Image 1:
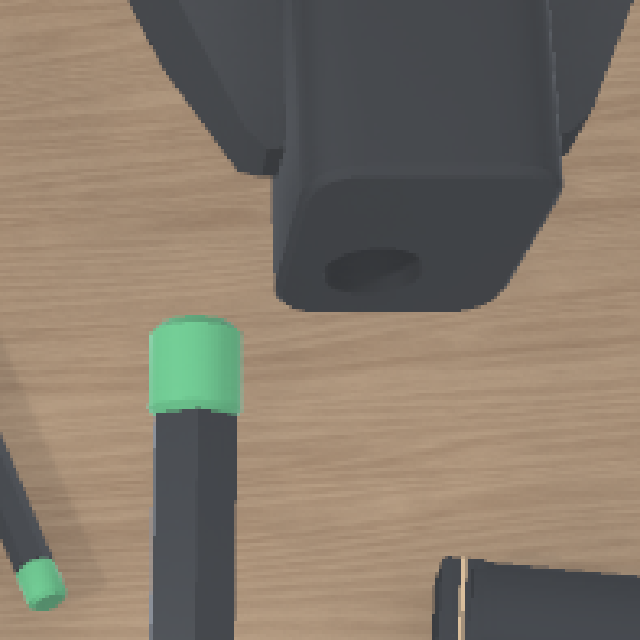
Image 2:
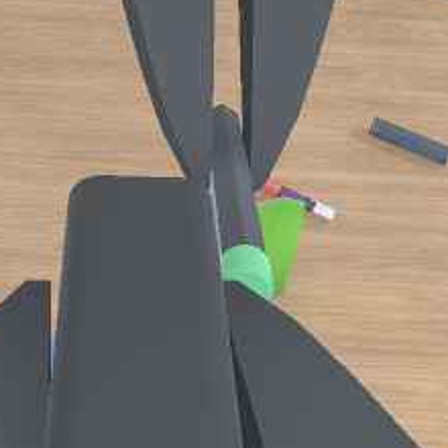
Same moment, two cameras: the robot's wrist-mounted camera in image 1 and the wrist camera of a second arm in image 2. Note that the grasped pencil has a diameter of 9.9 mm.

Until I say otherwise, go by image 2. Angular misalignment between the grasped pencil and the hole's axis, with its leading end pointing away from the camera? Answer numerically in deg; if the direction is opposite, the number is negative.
-7
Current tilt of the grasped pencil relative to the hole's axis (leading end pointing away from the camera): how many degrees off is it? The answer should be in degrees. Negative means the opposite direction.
-7
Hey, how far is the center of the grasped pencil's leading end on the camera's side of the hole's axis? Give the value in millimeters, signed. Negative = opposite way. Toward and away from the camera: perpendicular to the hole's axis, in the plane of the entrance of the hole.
-9.0
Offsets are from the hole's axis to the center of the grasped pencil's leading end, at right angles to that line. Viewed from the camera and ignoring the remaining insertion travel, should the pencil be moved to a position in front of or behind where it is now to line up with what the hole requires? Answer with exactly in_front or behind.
in_front
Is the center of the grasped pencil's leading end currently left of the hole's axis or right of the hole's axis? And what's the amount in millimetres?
16.7 mm right
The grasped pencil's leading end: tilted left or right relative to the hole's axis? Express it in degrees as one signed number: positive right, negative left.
0
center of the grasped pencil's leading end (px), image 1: [196, 326]
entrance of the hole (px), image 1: [373, 271]
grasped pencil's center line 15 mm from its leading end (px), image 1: [194, 465]
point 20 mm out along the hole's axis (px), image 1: [382, 455]
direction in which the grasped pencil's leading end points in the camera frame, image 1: [0.02, -0.99, 0.10]
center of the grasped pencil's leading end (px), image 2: [247, 291]
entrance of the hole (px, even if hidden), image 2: [152, 270]
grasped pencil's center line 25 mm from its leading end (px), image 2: [237, 229]
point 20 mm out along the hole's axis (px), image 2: [150, 209]
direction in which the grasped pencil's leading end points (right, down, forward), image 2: [-0.09, 0.44, -0.90]
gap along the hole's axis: 3.2 mm
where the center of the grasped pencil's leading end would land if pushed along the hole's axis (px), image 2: [248, 302]
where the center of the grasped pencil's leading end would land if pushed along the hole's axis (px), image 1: [195, 299]
